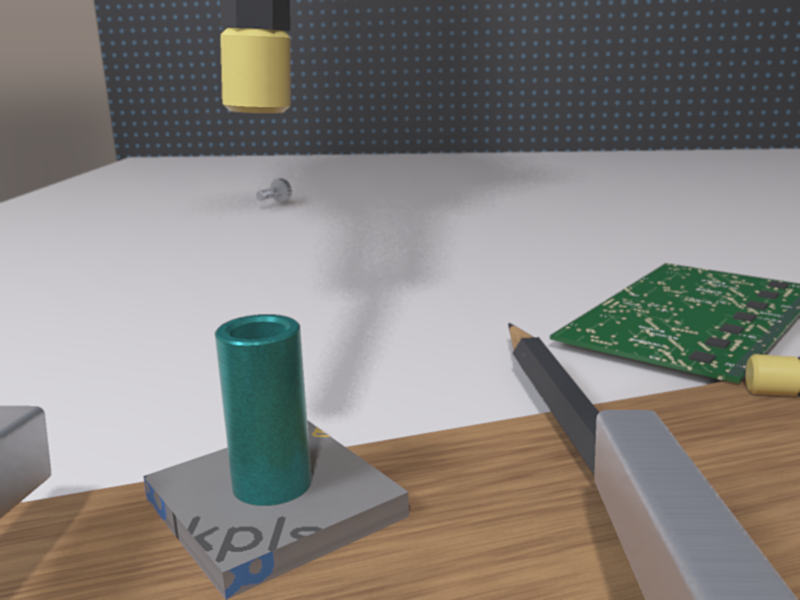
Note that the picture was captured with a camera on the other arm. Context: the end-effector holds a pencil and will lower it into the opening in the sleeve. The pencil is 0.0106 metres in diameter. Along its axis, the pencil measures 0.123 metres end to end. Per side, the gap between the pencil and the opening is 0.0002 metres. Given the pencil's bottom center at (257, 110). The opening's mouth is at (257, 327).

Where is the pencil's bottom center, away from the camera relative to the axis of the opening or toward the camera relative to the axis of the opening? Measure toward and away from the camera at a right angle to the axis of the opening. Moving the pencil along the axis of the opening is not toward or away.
toward

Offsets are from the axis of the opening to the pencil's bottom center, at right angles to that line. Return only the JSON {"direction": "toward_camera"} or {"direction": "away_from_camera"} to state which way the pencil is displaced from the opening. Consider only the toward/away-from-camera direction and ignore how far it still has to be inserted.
{"direction": "toward_camera"}

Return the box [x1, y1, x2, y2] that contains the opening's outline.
[229, 317, 285, 337]

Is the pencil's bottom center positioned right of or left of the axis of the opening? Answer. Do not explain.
right

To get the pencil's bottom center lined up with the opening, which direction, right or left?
left

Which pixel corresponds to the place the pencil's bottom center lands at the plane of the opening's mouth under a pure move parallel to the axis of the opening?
(277, 358)

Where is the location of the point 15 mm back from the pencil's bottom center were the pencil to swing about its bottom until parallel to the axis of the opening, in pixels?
(248, 10)

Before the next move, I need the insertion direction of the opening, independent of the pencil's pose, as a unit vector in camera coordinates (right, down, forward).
[0.03, 0.95, 0.33]

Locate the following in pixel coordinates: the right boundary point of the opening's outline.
(285, 324)

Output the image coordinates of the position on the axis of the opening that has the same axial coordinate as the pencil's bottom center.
(236, 103)

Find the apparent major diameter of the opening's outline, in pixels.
57 px

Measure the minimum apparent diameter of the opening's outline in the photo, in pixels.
19 px

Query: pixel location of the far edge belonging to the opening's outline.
(257, 318)

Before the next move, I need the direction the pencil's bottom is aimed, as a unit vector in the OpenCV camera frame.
[-0.04, 0.95, 0.30]

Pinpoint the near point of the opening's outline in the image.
(258, 337)

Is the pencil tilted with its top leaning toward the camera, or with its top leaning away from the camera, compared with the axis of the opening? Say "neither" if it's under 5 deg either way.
neither

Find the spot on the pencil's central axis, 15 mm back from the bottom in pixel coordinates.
(255, 11)

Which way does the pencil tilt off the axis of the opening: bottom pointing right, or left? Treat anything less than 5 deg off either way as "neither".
neither

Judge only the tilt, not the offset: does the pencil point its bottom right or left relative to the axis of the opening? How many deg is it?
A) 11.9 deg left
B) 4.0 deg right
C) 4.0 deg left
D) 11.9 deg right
C

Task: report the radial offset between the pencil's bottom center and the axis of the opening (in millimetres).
17 mm
